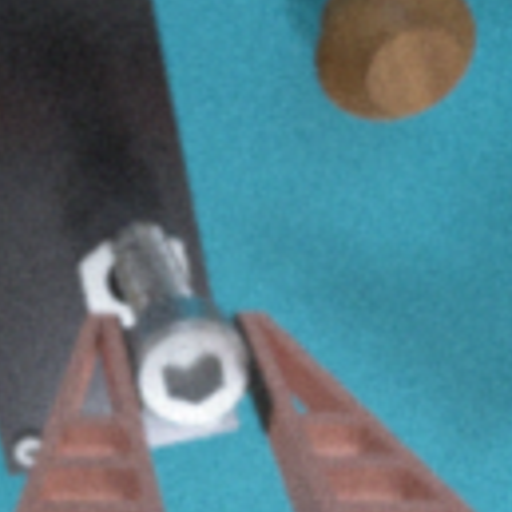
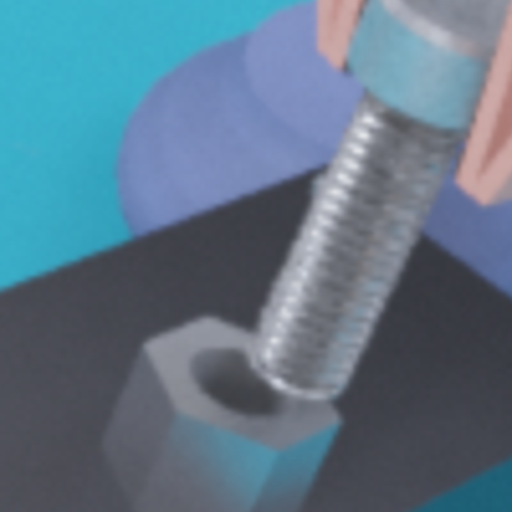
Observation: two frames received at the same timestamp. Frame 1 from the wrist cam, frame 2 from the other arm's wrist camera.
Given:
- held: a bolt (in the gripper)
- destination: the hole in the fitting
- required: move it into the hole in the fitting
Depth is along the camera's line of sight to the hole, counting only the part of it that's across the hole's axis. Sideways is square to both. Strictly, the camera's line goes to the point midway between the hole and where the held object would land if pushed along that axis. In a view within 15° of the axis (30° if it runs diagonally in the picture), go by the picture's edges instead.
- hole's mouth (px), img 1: (136, 279)
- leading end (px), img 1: (140, 249)
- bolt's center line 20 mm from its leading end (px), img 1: (162, 303)
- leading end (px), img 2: (294, 367)
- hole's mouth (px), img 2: (242, 382)
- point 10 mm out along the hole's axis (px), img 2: (279, 299)
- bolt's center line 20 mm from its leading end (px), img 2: (373, 200)
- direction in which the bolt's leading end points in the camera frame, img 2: [-0.23, 0.79, 0.57]
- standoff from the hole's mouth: 1.0 mm
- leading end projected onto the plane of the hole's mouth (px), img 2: (290, 376)
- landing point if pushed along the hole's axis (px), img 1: (139, 247)

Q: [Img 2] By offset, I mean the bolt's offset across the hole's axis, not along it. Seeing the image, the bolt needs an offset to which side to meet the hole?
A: The left

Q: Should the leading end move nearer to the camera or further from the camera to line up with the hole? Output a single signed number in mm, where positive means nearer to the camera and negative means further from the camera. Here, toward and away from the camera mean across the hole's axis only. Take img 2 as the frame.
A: 4.5

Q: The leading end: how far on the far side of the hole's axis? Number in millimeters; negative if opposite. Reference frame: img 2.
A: 4.5
